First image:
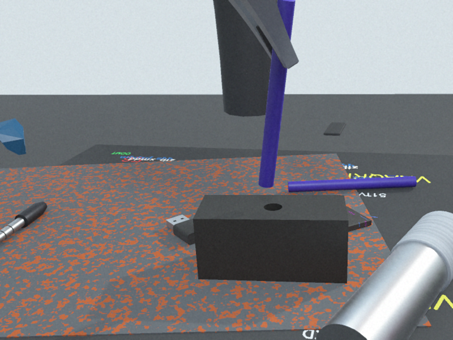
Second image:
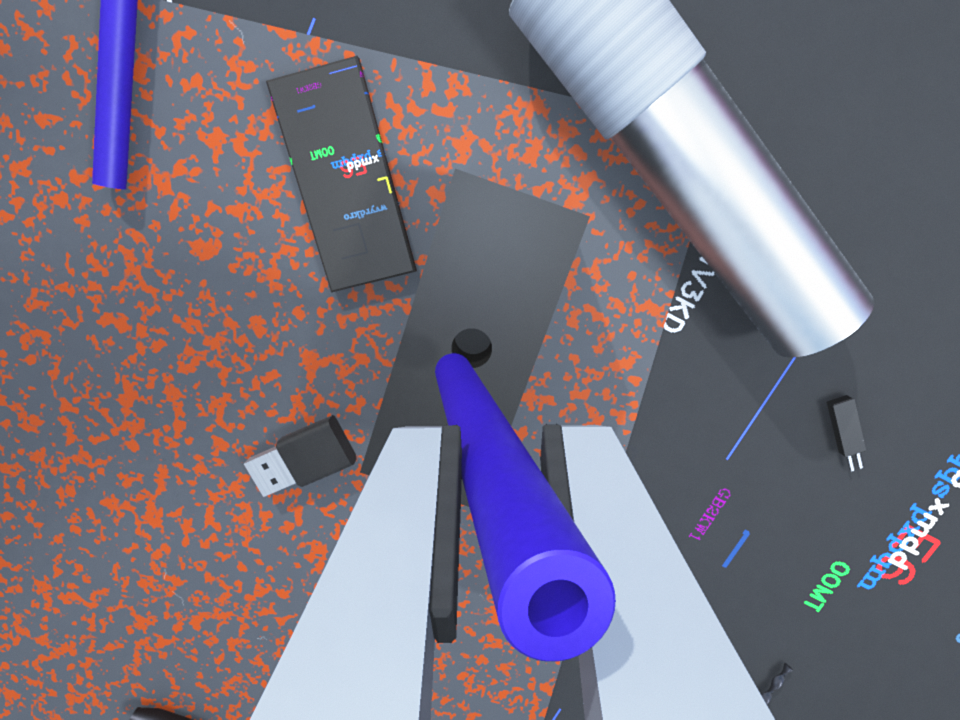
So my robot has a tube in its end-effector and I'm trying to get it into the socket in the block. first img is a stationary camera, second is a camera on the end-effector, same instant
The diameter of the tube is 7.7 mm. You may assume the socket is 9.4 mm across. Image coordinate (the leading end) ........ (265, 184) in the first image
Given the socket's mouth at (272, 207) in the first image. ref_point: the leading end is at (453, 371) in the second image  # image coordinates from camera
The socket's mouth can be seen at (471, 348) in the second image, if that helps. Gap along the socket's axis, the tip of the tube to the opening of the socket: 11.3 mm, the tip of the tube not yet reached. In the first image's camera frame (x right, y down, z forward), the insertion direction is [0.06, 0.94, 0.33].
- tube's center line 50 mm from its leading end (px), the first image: (276, 88)
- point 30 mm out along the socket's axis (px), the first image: (271, 150)
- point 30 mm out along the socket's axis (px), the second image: (467, 386)
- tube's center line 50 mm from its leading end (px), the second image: (482, 436)
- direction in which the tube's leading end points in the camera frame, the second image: [-0.12, -0.15, 0.98]
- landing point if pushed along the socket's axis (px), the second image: (456, 358)
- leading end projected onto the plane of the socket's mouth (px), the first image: (266, 204)
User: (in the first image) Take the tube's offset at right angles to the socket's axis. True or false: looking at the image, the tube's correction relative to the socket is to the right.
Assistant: True
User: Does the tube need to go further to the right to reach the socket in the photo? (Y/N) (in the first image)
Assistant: Y
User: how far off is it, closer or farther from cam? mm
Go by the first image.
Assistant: farther, 2.9 mm
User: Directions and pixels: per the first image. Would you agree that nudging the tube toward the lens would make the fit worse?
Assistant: No
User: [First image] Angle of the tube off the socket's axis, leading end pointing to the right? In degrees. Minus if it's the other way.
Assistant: -7.5
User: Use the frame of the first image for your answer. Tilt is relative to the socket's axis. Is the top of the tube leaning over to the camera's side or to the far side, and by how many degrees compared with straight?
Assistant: To the camera's side, 6.0 degrees.
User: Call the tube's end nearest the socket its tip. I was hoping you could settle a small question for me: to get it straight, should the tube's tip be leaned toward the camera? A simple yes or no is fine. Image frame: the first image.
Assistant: Yes
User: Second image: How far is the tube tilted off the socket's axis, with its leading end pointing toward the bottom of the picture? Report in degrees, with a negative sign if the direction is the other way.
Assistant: 5.8
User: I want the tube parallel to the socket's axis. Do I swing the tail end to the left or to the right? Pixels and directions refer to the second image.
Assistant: left
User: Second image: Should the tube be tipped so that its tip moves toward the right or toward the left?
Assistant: Its tip should move toward the right.
